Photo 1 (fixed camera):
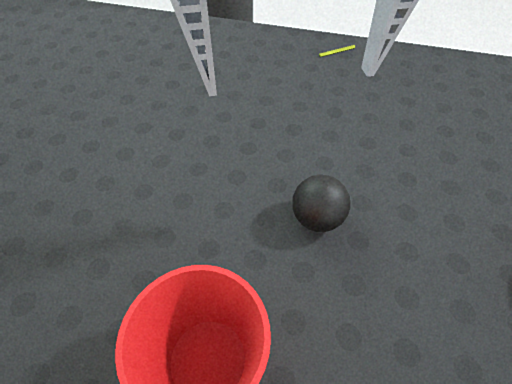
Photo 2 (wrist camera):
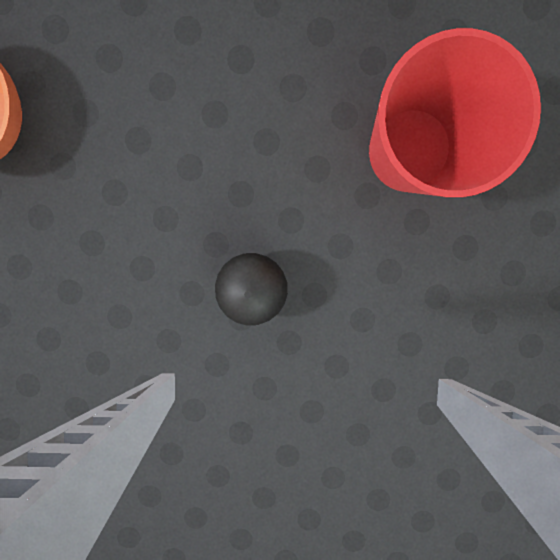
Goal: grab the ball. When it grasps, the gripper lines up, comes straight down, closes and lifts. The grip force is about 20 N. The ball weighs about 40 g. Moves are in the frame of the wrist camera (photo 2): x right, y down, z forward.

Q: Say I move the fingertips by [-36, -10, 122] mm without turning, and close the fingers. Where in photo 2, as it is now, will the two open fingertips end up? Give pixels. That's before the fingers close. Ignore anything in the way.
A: [176, 320] and [309, 323]

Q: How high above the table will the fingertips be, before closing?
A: 17 mm

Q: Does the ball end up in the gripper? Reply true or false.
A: false

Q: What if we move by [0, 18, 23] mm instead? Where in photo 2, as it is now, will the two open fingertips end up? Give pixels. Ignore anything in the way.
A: [191, 410] and [413, 414]

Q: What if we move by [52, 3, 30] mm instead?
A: [308, 372] and [521, 377]

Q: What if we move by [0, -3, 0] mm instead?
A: [174, 378] and [437, 383]

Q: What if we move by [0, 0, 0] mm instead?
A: [175, 386] and [437, 391]

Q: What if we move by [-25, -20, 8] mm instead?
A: [117, 329] and [365, 334]

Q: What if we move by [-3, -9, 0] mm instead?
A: [168, 362] and [431, 368]

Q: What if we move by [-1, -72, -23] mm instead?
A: [147, 172] and [468, 178]
